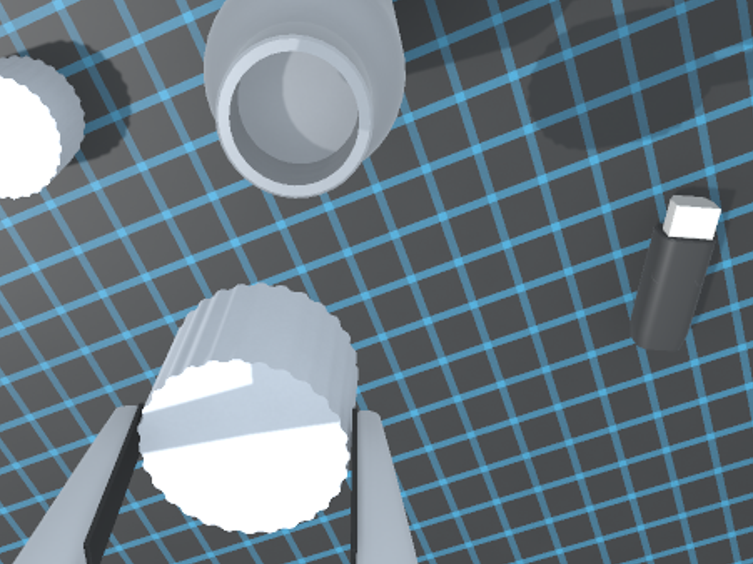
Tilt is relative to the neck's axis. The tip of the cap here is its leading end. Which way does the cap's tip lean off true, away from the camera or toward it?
Toward
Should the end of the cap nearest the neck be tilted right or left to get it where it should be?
left
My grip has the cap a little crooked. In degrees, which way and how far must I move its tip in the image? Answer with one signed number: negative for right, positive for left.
2°
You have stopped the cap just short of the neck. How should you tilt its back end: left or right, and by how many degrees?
Right, 2°
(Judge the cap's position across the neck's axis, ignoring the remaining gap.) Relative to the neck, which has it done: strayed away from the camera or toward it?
away
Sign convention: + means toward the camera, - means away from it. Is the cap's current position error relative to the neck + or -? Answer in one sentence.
The error is -.
